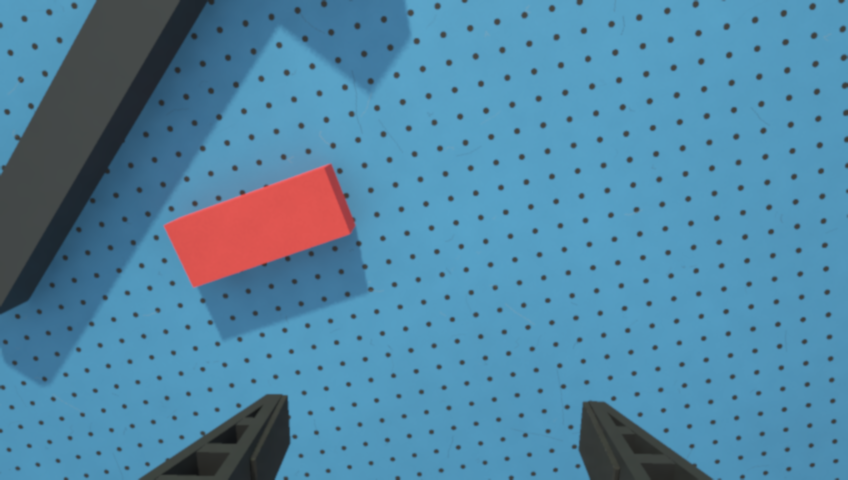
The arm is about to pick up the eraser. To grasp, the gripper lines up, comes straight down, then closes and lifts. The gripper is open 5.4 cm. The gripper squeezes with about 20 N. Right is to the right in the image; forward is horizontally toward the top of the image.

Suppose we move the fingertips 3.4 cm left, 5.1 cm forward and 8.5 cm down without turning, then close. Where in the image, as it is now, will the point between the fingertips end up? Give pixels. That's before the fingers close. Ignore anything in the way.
(328, 120)

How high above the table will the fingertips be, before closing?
0.4 cm

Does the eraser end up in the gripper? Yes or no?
No

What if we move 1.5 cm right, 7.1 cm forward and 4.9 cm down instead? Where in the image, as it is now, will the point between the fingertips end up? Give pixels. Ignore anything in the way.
(498, 44)

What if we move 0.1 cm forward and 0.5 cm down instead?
(434, 404)
